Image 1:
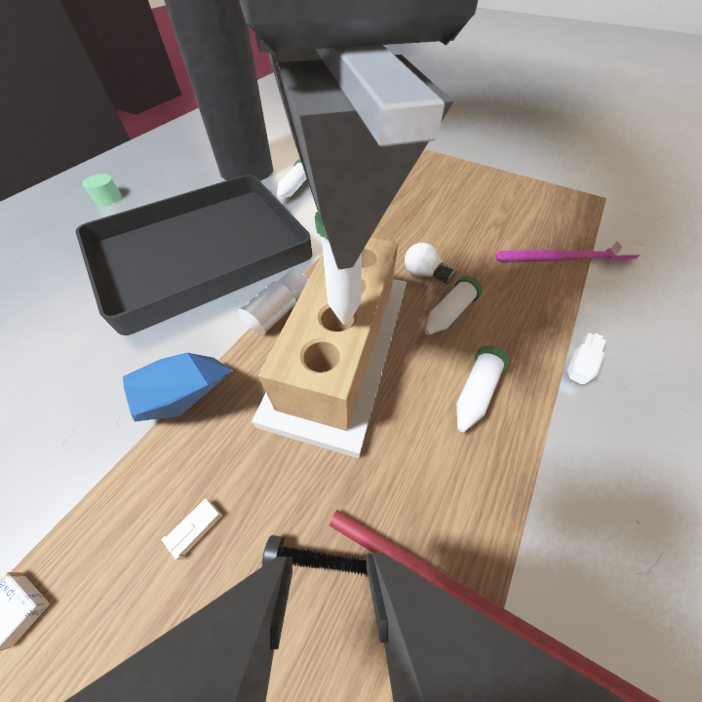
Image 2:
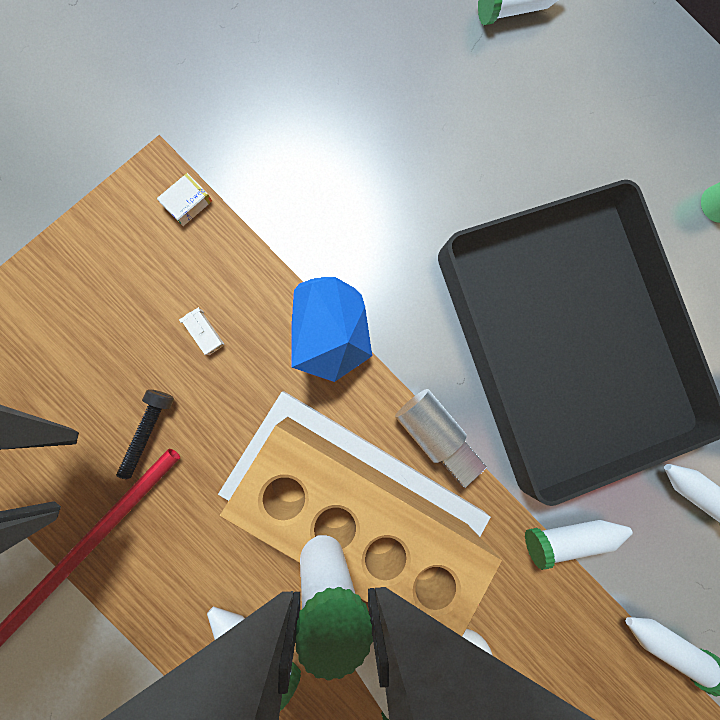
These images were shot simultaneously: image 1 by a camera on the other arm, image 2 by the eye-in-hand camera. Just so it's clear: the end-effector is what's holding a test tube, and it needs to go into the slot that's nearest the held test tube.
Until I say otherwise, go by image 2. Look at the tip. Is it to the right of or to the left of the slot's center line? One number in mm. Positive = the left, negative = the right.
7

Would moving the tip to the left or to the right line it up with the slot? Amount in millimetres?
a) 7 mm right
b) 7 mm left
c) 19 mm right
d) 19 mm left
a

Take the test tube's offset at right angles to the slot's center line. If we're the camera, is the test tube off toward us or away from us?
away from us

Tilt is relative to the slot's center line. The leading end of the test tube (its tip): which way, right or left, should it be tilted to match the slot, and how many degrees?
Right, 6.5°

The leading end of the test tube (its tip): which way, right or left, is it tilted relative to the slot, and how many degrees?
Left, 6.5°
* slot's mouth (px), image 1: [337, 316]
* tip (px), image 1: [345, 321]
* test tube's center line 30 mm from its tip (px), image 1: [343, 277]
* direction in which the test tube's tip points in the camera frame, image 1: [0.01, 0.65, 0.76]
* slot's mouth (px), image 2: [335, 530]
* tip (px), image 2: [319, 540]
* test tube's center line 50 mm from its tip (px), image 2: [331, 613]
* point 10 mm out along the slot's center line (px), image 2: [335, 540]
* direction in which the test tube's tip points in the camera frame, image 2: [-0.19, 0.05, 0.98]
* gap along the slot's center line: 3 mm
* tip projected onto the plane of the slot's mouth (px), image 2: [319, 537]
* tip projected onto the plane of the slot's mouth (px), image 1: [345, 324]
